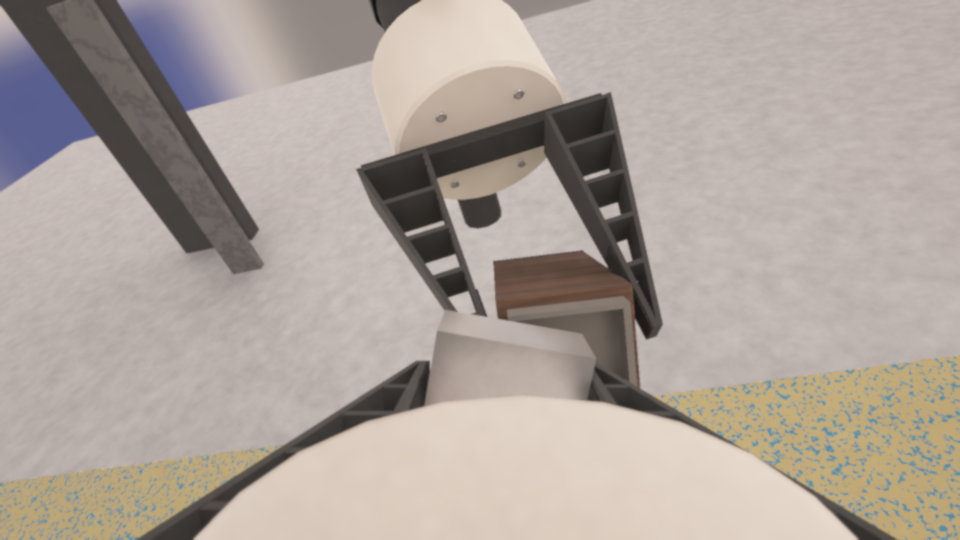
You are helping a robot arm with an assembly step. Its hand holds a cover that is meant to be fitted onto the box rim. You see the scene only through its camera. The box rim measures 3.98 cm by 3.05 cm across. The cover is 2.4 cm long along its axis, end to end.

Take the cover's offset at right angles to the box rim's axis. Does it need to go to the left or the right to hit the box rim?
right
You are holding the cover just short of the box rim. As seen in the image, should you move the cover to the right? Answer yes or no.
Yes
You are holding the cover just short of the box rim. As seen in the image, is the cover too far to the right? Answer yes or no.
No
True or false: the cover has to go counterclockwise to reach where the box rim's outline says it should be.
True.
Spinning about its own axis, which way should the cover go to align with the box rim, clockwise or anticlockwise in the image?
It should go anticlockwise.
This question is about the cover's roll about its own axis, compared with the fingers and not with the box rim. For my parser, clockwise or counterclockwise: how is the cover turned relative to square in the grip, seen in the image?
clockwise
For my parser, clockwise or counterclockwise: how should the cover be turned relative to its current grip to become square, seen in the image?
counterclockwise
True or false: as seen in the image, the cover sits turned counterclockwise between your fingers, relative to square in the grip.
False
